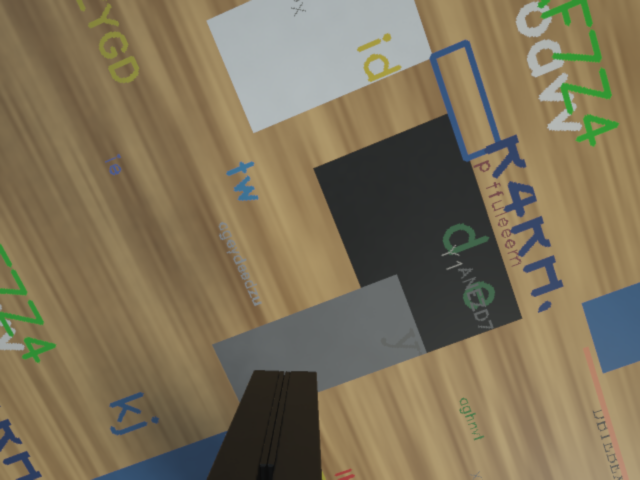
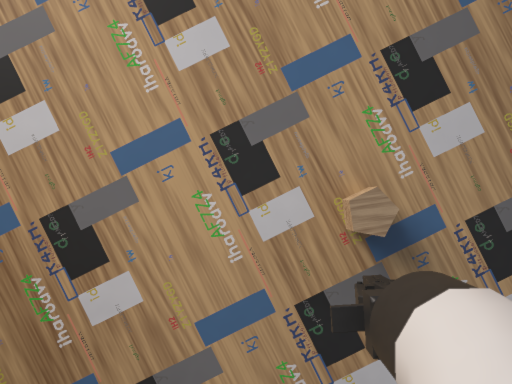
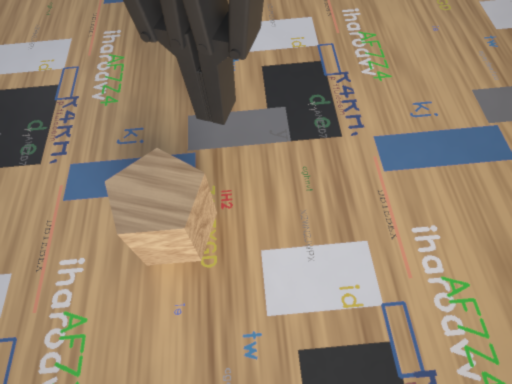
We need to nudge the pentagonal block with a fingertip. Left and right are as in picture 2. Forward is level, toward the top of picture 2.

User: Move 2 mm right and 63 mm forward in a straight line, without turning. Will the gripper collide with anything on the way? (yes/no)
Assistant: yes
